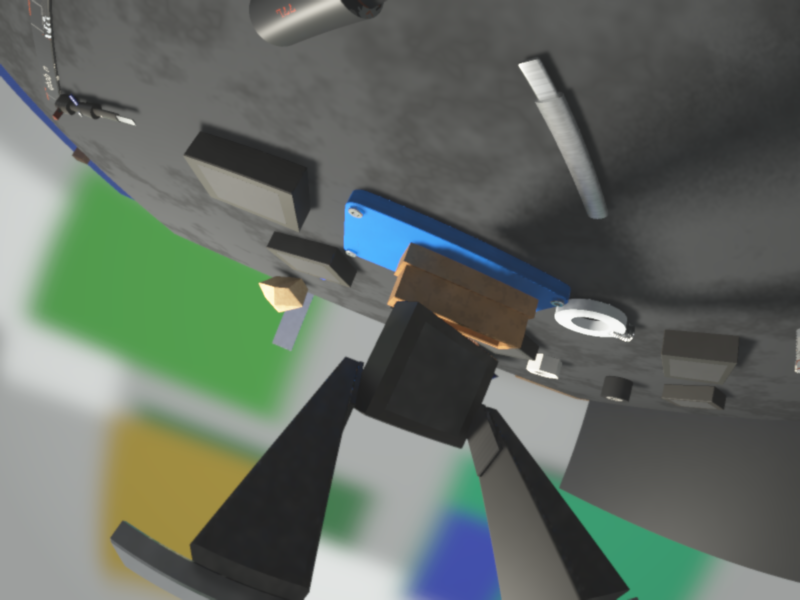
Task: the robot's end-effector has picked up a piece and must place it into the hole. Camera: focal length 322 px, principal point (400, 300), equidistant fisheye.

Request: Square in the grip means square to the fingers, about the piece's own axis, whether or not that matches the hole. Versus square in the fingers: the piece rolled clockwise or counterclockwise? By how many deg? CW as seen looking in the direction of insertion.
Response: 27° clockwise
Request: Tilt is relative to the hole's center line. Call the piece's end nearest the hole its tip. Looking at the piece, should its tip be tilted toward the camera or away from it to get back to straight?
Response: toward
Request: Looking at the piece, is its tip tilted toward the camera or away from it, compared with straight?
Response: away
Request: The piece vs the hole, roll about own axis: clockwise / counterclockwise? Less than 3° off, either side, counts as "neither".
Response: clockwise
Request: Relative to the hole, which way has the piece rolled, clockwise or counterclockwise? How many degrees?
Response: 27° clockwise
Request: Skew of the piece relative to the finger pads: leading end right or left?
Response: right
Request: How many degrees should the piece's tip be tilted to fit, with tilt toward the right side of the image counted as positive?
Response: -4°
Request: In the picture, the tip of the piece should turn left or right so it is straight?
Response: left
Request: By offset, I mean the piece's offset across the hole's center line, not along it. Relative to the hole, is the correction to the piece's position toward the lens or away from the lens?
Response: Away from the lens
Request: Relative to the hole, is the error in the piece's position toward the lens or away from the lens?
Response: Toward the lens
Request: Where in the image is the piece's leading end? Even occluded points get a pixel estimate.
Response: (452, 333)
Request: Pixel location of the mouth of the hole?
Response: (453, 326)
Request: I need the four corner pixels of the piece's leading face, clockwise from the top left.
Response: (398, 300), (418, 301), (497, 360), (477, 356)
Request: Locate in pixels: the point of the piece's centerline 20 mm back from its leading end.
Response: (434, 374)
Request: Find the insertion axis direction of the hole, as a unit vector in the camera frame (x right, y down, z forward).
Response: [0.35, -0.91, 0.21]
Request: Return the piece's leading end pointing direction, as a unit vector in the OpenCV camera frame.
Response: [0.42, -0.87, 0.27]
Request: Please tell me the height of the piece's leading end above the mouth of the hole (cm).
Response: 0.54
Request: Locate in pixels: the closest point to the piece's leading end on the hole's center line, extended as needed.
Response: (449, 336)
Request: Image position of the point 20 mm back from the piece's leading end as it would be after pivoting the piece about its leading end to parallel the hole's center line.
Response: (437, 376)
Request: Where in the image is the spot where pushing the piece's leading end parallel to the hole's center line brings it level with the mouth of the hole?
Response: (456, 322)
